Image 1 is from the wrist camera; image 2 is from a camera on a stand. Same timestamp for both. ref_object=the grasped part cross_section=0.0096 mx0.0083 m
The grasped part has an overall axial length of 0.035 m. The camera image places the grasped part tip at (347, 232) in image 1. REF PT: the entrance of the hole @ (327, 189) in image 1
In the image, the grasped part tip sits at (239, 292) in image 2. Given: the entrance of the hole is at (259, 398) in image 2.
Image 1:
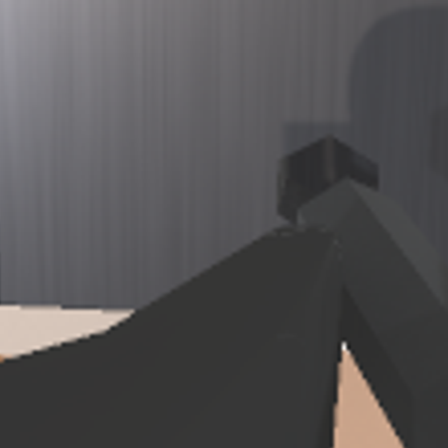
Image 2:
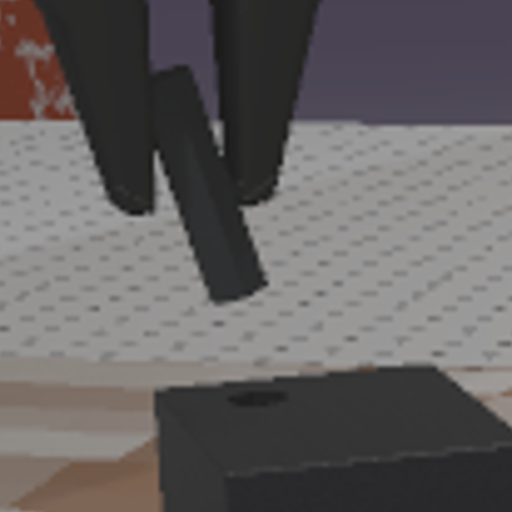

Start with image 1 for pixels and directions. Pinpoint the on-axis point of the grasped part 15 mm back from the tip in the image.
(395, 302)
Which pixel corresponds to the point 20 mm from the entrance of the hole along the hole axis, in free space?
(313, 268)
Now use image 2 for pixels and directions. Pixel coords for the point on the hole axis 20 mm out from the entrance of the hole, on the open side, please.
(251, 269)
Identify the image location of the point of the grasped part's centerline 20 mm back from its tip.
(194, 168)
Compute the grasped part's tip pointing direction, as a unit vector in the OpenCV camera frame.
[0.29, 0.89, 0.36]
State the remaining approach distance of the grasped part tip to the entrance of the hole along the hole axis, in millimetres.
17 mm
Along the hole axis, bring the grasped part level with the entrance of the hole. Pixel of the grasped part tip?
(246, 403)
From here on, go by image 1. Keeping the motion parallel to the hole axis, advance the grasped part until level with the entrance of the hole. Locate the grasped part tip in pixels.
(355, 168)
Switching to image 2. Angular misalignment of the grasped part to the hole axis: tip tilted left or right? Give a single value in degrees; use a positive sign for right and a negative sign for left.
16
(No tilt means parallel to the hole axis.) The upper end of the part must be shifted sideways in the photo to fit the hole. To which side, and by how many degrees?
Right, 16°
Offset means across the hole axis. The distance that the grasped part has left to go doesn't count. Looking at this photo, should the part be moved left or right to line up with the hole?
It should be moved right.
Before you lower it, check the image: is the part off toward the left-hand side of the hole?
Yes
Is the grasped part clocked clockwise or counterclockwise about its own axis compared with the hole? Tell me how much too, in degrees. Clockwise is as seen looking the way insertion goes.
counterclockwise, 3°
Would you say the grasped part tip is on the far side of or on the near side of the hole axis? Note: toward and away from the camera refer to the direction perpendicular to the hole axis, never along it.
near side
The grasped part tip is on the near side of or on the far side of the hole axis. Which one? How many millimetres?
near side, 3 mm
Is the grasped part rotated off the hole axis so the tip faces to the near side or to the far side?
far side
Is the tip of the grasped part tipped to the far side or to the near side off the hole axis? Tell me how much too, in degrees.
far side, 3°
